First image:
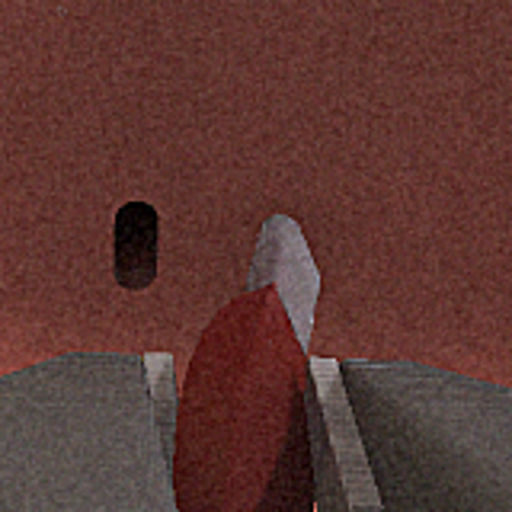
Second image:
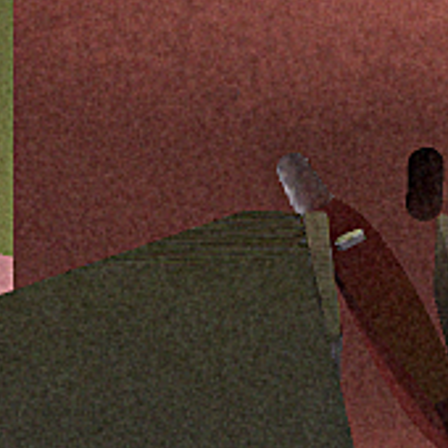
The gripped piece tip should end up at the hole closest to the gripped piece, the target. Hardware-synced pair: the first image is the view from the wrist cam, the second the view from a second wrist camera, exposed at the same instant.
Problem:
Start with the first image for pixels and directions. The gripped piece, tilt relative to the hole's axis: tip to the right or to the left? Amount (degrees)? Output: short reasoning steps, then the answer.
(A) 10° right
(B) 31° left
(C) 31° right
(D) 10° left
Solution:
Tip at (290, 255)
30 mm back along its center line: (244, 463)
If it were straight, that would be at (347, 459)
The difference has a component of 102.2 px to the left
At about 19.75 px/mm, that's 102.2 / 19.75 = 5.2 mm
Its tail end leans asin(5.2 / 30) = 10° that way, so its tip points to the right
Answer: A
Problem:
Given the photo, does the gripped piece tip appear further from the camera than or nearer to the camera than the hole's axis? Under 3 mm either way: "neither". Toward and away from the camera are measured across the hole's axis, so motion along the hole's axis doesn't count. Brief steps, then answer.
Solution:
The first image: tip at (290, 255), hole at (135, 245)
The second image: tip at (300, 185), hole at (425, 184)
Let g be the gap along the axis, d the offset away from the first image's camera, and s the offset to the right in the first image
s ≈ 9.6 mm
In the first image it looks 1.4 mm out along the axis: 0.34 g + 0.94 d - 0.09 s = 1.4
In the second image it looks -2.7 mm out along the axis: 0.34 g - 0.93 d - 0.11 s = -2.7
Solving: g = 0.9 mm, d = 2.1 mm
Answer: neither
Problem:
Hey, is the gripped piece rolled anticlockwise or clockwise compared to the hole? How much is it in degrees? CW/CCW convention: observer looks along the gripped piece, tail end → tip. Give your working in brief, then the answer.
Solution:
Across its tip, its midline runs from (271, 261) to (309, 248)
Matched to the hole, that would run from (269, 253) to (310, 256)
So it's rolled about 25° anticlockwise
Answer: 25° anticlockwise
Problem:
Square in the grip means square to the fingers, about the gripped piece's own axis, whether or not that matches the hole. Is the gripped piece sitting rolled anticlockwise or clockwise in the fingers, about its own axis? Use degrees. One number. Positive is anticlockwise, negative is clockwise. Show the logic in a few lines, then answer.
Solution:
Across its tip, its midline runs from (271, 261) to (309, 248)
Square in the fingers, that would run from (269, 253) to (310, 256)
So it's rolled about 25° anticlockwise
Answer: 25
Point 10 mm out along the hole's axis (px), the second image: (438, 229)
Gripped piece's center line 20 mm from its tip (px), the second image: (361, 276)
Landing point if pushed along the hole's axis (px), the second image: (300, 181)
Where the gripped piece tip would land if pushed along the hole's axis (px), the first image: (288, 249)
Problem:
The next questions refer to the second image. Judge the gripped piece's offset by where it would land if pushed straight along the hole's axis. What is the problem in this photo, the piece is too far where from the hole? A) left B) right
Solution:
A
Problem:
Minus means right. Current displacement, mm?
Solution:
9.6 mm
